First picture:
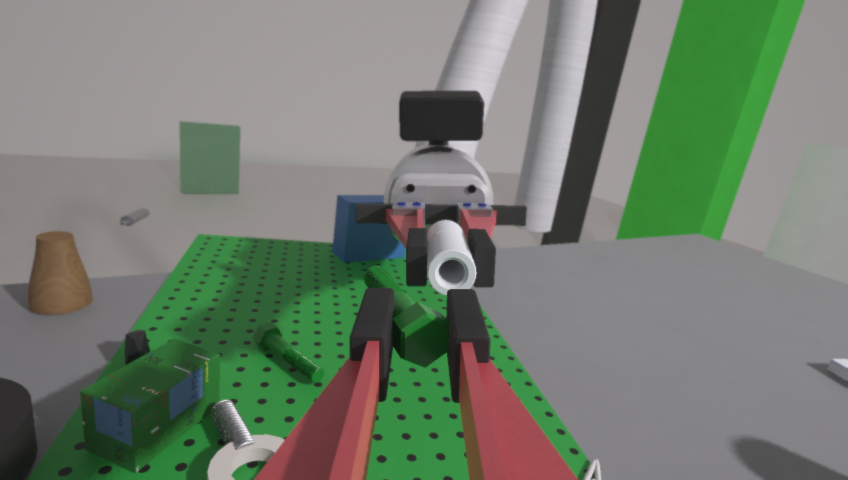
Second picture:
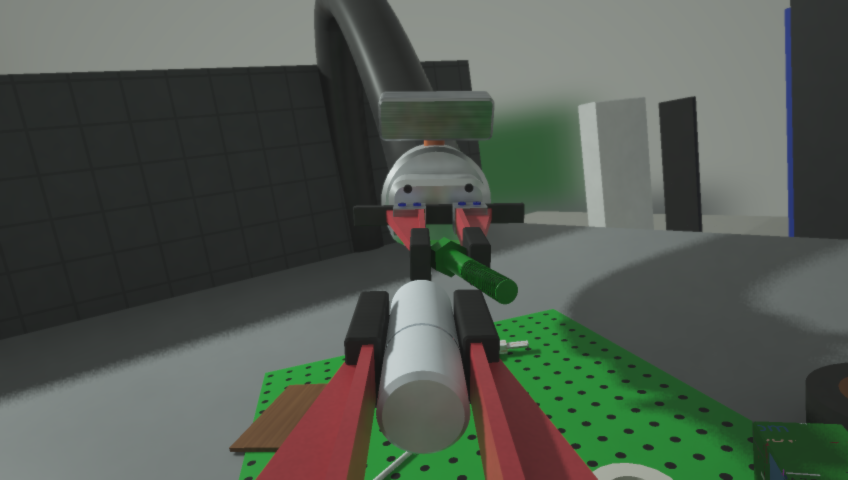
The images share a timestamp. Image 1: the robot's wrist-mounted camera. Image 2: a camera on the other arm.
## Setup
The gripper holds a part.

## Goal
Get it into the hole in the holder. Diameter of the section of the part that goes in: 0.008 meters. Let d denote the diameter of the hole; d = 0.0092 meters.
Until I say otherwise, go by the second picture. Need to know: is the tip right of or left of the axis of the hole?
Right

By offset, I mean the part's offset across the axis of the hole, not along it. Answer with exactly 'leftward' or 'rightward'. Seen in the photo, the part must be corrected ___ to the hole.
leftward
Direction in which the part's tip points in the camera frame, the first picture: [-0.33, -0.25, 0.91]
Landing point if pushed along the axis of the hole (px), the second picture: (512, 302)
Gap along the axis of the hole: 8 mm
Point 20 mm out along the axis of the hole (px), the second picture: (420, 284)

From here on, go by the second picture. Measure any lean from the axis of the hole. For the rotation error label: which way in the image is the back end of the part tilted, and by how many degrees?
Left, 19°

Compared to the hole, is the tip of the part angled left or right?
Right.
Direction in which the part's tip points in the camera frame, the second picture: [0.34, 0.20, -0.92]
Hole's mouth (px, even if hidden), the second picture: (421, 308)
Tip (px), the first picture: (375, 276)
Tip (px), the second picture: (507, 292)
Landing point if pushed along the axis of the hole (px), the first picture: (377, 269)
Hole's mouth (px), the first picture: (451, 273)
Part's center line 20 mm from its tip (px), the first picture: (392, 298)
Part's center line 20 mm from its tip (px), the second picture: (476, 274)
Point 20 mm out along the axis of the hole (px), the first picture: (455, 293)
